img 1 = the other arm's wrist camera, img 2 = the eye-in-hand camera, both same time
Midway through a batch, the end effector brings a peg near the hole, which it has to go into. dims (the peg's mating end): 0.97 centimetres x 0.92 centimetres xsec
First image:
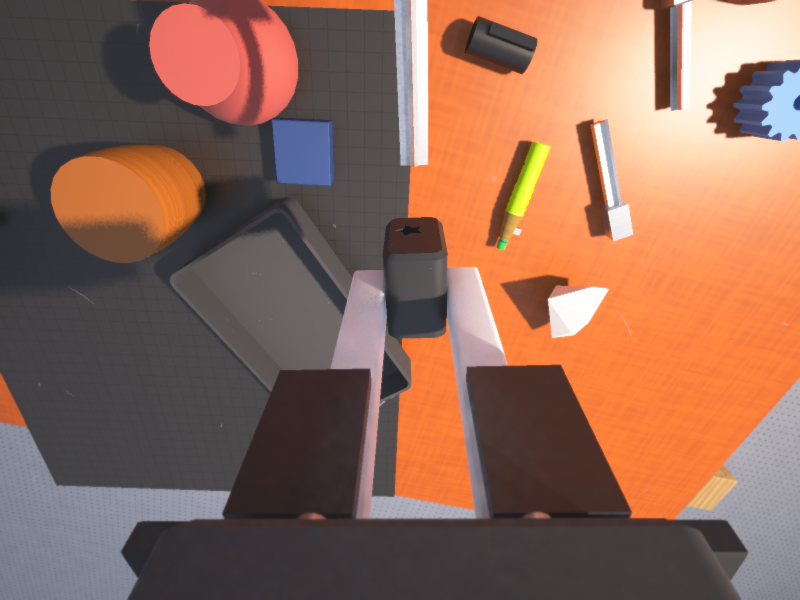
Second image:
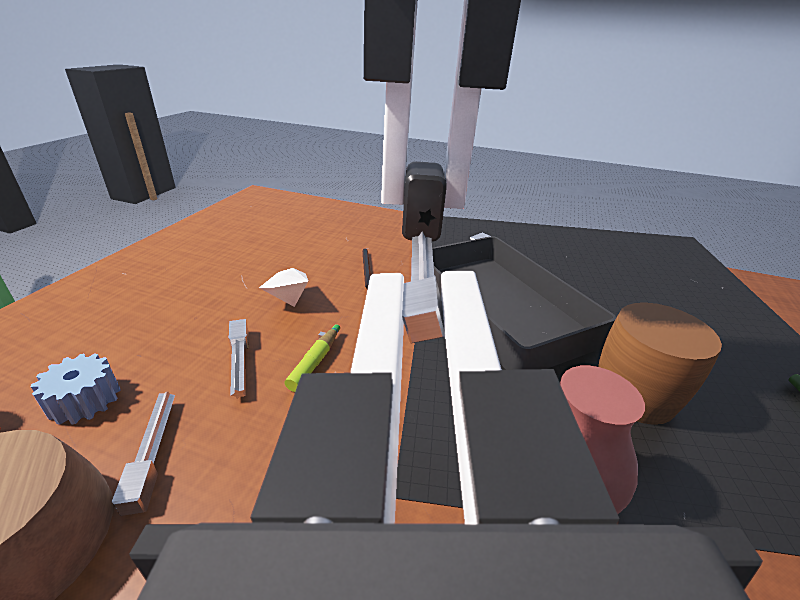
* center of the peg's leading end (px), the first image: [414, 163]
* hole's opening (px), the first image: [409, 229]
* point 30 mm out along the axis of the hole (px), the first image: [406, 146]
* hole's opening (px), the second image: [426, 217]
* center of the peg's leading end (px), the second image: [421, 240]
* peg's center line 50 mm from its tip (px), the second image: [422, 287]
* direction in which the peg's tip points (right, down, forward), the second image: [0.04, -0.50, 0.87]
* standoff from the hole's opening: 23.1 mm
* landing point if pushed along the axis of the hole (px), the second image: [421, 224]
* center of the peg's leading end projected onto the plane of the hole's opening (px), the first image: [415, 225]
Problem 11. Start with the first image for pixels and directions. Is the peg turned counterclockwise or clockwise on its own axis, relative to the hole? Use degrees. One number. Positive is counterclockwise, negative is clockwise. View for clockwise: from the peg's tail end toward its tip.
19
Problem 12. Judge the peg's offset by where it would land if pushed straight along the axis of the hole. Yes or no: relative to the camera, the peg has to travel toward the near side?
Yes
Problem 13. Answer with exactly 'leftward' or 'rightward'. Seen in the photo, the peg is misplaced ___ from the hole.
rightward
